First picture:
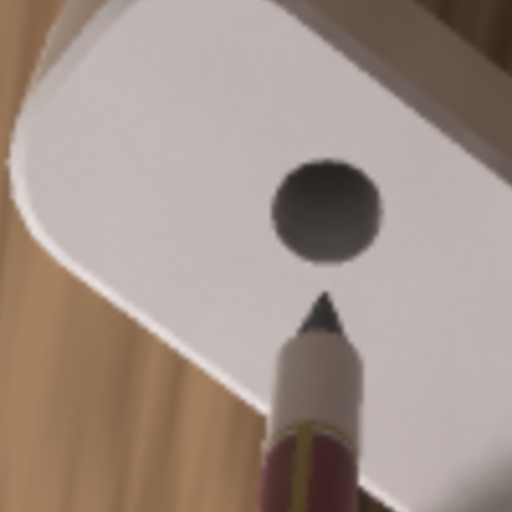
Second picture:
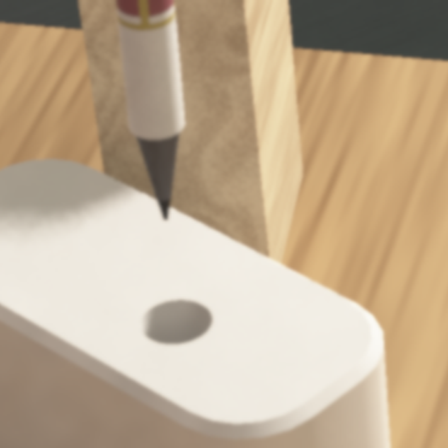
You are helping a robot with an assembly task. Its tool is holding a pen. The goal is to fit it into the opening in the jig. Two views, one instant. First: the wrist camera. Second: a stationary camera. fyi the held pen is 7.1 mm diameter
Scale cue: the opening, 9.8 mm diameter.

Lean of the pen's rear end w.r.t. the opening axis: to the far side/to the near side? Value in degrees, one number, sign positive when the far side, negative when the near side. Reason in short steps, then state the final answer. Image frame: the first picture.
Leading end at [324, 296]
30 mm back along its center line: [311, 462]
If it were straight, that would be at [319, 447]
The difference has a component of 16.2 px to the far side
At about 12.42 px/mm, that's 16.2 / 12.42 = 1.3 mm
Its rear end leans asin(1.3 / 30) = 2° that way, so its leading end points to the near side
=> 2

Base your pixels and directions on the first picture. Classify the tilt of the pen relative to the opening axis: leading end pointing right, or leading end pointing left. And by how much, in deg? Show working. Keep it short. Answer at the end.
Leading end at [324, 296]
30 mm back along its center line: [311, 462]
If it were straight, that would be at [319, 447]
The difference has a component of 7.9 px left
At about 13.64 px/mm, that's 7.9 / 13.64 = 0.6 mm
Its rear end leans asin(0.6 / 30) = 1° that way, so its leading end points right
=> 1° right

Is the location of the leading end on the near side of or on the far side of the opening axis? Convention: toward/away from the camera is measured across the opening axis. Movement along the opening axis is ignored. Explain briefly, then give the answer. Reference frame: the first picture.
The first picture: leading end at [324, 296], opening at [327, 212]
The second picture: leading end at [165, 219], opening at [176, 321]
Let g be the gap along the axis, d the offset away from the first picture's camera, and s the offset to the right in the first picture
s ≈ 0.0 mm
In the first picture it looks 7.0 mm out along the axis: 0.34 g + 0.94 d = 7.0
In the second picture it looks 13.5 mm out along the axis: 0.79 g + 0.6 d + 0.14 s = 13.5
Solving: g = 15.8 mm, d = 1.7 mm
=> far side
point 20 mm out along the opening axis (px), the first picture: [324, 295]
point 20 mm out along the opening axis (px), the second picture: [160, 201]
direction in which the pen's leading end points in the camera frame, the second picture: [-0.01, 0.79, 0.61]
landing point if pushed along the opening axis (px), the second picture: [178, 314]
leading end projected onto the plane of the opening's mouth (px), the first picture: [326, 230]

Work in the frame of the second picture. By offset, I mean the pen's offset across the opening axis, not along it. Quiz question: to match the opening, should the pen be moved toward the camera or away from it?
Toward it

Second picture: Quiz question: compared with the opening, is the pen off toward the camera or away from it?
Away from it
